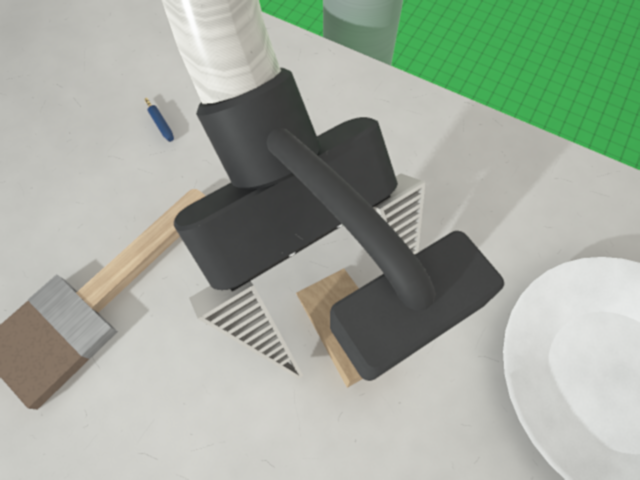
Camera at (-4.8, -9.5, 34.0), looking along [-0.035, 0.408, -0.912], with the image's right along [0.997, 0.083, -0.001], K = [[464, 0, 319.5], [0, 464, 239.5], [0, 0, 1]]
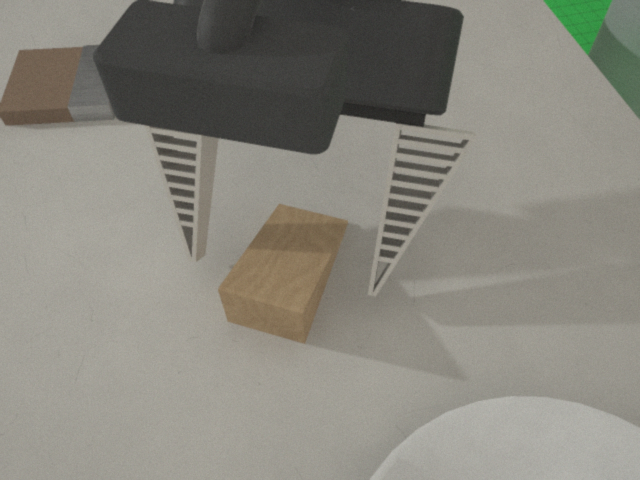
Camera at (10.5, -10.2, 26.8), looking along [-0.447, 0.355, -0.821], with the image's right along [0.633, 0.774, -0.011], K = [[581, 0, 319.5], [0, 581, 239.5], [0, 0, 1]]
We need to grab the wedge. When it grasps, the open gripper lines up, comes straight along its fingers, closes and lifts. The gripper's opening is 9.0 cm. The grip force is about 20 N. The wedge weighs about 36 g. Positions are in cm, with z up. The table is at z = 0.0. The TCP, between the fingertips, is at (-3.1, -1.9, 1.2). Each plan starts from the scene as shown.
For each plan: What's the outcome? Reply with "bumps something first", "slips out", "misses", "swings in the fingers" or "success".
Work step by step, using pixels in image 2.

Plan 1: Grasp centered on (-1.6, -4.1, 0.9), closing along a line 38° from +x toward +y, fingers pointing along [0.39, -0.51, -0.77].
Open fingertips: (180, 302) and (354, 338)
Their height above the table: 0.9 cm
Way in: clear.
The fingers overlap it by 2.6 cm from their tips.
Width at the pads: 4.3 cm
Once gripped, the pads press on it head-on.
Weight: about 36 g
Center of mass: (283, 275)
The pads can hold that.
Answer: success

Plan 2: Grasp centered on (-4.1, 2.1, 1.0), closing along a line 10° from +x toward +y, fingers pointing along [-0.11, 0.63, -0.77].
Open fingertips: (270, 182) and (395, 267)
Their height above the table: 1.0 cm
Way in: clear.
The fingers overlap it by 0.9 cm from their tips.
They meet a corner or a slope.
That's too steep for friction to hold.
Answer: slips out

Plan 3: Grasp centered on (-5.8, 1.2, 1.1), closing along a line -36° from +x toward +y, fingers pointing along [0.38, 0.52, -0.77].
Open fingertips: (295, 152) and (301, 281)
Their height above the table: 1.1 cm
Way in: a finger hits the wedge at (254, 273).
Answer: bumps something first

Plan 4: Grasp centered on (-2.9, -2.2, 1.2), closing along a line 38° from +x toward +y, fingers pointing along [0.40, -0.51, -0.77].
Open fingertips: (198, 263) and (368, 295)
Their height above the table: 1.2 cm
Way in: clear.
The fingers overlap it by 1.4 cm from their tips.
Width at the pads: 4.3 cm
Once gripped, the pads press on it about 5° from head-on.
Weight: about 36 g
Center of mass: (283, 275)
The pads can hold that.
Answer: success

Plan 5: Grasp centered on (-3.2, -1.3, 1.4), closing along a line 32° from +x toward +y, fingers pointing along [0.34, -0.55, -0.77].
Open fingertips: (212, 241) and (374, 287)
Their height above the table: 1.4 cm
Way in: clear.
The fingers overlap it by 0.9 cm from their tips.
Width at the pads: 4.1 cm
Once gripped, the pads press on it head-on.
Weight: about 36 g
Center of mass: (283, 275)
The pads can hold that.
Answer: success
